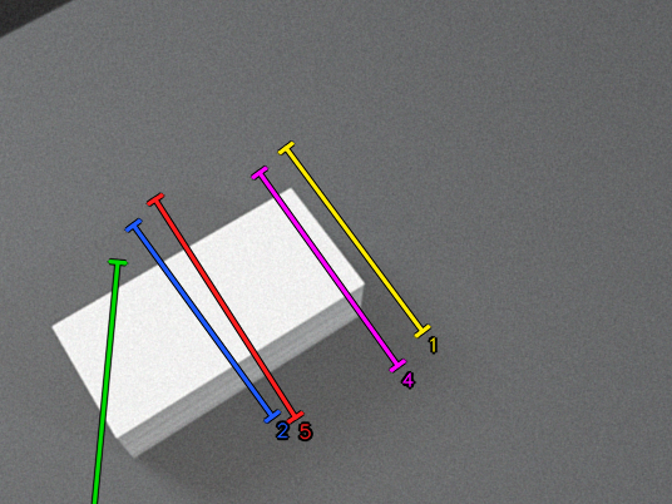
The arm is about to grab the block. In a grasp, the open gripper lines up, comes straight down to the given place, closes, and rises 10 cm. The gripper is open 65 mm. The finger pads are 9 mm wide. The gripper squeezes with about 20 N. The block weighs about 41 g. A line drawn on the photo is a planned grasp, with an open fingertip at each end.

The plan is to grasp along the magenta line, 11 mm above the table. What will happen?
It's held firmly, and lifts cleanly.
